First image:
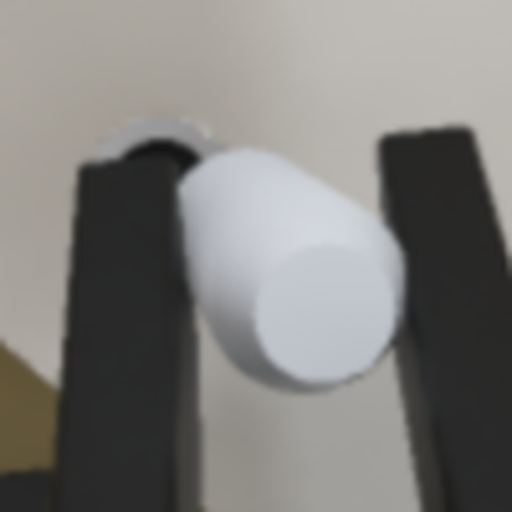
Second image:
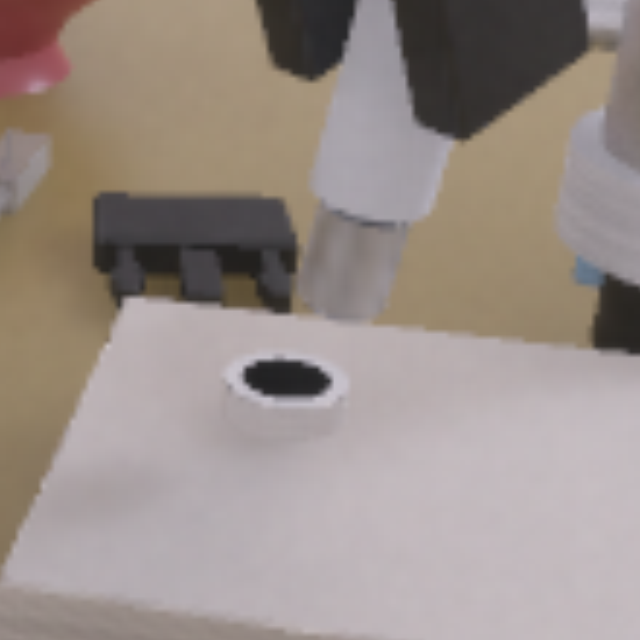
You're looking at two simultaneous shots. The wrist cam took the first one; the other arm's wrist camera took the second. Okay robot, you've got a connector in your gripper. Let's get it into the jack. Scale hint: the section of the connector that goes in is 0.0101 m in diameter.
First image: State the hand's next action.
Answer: Swing the connector's back end 6.7 degrees left and 5.1 degrees down in the image, pivoting on its tip. Move the connector 7 mm left and 1 mm down in the image. Then guide it straight in.

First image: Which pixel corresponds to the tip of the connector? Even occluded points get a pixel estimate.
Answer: (228, 208)

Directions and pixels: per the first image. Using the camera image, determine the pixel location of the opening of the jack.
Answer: (161, 190)

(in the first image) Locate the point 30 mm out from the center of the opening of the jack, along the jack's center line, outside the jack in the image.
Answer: (143, 262)

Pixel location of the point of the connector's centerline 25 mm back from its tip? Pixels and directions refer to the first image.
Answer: (263, 246)

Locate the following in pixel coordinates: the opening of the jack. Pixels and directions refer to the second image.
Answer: (286, 379)

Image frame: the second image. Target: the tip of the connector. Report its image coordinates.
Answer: (337, 307)

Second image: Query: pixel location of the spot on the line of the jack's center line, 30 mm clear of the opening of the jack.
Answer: (313, 136)

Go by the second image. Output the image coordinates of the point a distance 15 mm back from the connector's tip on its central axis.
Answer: (372, 186)

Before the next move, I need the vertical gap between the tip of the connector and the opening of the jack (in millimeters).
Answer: 12 mm

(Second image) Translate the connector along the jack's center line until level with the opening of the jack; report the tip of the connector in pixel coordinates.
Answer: (325, 401)

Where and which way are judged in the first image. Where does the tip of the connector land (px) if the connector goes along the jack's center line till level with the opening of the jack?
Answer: (229, 183)

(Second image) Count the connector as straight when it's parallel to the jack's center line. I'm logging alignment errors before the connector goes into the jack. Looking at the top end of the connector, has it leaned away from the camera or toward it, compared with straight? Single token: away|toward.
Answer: toward

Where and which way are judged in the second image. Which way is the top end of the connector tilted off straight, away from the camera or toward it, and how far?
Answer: Toward the camera, 2.1 degrees
